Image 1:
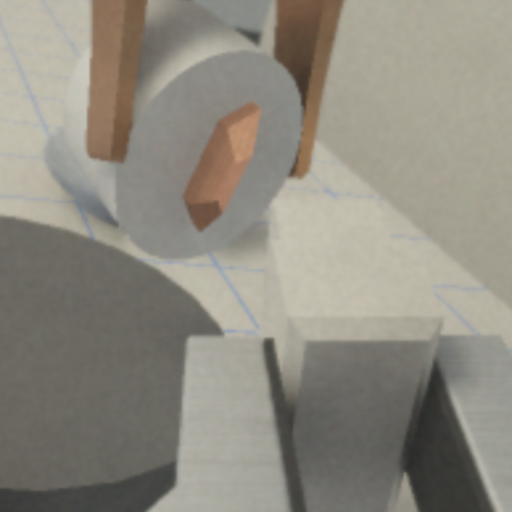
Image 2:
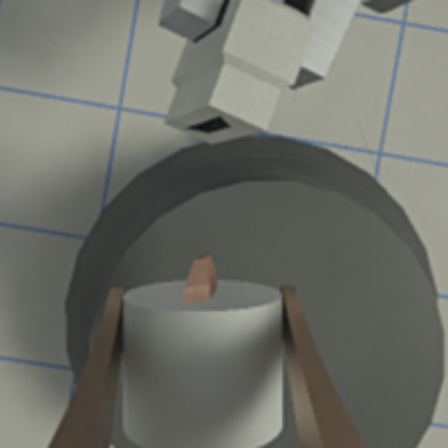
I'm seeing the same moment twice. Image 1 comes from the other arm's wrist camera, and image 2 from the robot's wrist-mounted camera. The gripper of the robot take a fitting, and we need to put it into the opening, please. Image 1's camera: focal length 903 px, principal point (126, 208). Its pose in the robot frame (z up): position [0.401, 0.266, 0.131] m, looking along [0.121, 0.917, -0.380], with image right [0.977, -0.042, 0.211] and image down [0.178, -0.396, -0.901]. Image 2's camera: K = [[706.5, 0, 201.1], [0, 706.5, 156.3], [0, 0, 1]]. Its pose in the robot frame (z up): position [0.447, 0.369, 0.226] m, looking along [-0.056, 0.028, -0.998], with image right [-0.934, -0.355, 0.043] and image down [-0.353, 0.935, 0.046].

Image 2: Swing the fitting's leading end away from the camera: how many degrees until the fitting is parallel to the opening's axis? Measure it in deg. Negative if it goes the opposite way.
+9
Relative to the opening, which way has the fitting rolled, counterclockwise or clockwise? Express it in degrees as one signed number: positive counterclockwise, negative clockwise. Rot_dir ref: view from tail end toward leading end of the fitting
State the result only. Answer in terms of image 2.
+26
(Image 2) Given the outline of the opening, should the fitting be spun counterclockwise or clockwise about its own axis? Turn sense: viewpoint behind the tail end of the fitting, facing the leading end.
Clockwise
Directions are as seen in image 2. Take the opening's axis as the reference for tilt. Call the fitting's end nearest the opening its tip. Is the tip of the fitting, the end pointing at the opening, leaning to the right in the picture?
No
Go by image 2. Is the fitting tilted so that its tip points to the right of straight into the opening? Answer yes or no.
no
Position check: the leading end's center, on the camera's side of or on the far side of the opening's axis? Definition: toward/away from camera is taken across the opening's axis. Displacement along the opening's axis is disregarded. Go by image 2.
Far side
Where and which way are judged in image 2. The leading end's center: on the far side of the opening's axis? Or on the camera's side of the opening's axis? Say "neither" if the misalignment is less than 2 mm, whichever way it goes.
neither
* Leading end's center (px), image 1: (232, 183)
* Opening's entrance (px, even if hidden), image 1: (309, 297)
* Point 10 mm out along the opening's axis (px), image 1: (297, 250)
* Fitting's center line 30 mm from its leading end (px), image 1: (153, 102)
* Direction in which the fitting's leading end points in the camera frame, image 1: [0.37, 0.50, -0.79]
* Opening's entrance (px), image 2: (210, 126)
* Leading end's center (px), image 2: (203, 257)
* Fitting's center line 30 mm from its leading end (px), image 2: (203, 408)
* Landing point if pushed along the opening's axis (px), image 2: (244, 140)
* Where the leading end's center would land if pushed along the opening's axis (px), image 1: (250, 292)
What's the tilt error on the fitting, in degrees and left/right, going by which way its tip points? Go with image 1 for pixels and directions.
22° right
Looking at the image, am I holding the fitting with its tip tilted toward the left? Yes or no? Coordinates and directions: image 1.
No
